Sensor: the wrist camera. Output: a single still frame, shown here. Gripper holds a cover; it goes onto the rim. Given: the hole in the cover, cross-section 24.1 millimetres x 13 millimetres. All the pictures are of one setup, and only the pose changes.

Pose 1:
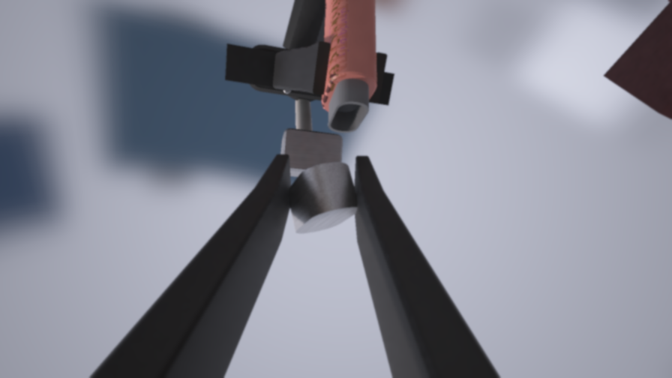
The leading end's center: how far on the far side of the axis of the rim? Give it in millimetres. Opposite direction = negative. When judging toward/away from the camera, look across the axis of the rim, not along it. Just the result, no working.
-4.5
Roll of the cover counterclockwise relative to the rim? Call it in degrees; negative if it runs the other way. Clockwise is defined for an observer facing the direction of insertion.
-11
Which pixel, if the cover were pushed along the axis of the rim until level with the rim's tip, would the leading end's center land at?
(319, 111)

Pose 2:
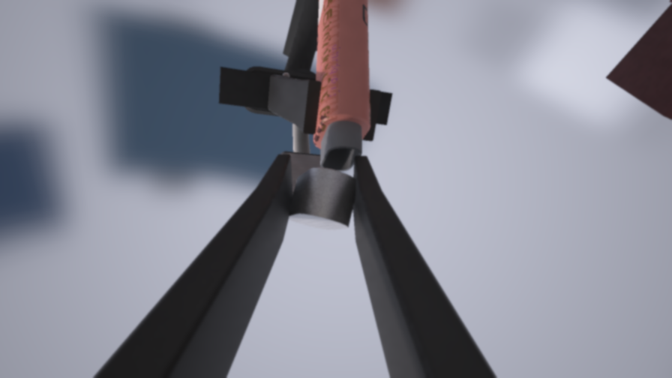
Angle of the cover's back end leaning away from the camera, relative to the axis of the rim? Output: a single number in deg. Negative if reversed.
3
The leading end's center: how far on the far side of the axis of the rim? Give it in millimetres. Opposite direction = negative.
-3.6
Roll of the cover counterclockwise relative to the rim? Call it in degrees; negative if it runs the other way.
-10
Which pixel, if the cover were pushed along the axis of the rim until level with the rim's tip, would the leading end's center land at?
(327, 155)

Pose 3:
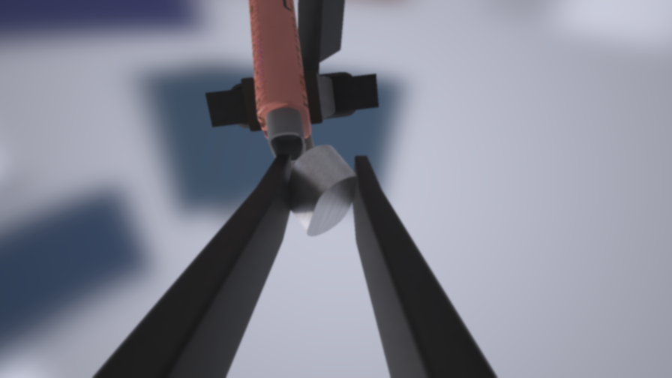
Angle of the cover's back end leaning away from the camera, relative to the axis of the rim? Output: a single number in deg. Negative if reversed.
-14
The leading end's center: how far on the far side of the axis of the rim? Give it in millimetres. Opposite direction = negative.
-2.4
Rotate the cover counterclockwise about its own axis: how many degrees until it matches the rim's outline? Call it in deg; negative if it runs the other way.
23
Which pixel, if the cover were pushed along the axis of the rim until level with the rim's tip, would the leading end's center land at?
(304, 144)

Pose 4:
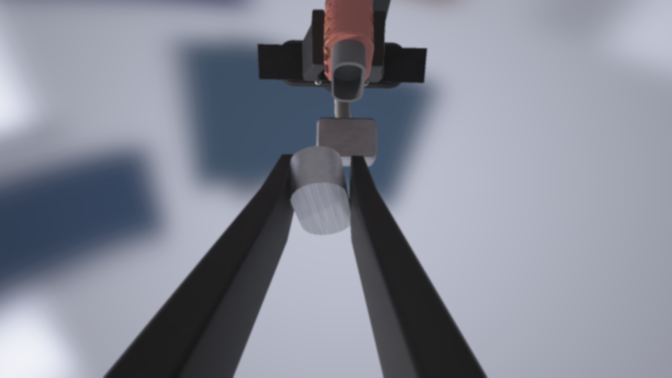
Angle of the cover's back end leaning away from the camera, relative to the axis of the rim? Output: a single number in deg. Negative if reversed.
-21
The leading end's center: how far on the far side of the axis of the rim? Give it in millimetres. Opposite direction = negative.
2.6
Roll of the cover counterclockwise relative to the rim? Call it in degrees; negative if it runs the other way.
8
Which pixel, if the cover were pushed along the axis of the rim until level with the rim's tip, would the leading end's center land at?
(322, 88)
